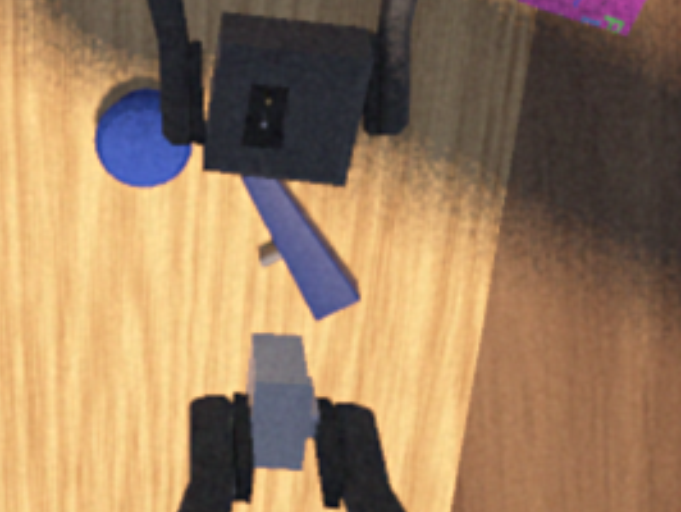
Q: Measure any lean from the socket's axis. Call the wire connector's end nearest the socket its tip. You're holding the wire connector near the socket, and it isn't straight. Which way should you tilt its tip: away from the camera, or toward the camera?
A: toward
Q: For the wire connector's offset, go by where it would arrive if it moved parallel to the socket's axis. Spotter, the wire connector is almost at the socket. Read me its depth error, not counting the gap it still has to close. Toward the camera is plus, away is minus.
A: -6.9 mm
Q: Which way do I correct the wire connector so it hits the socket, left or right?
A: right
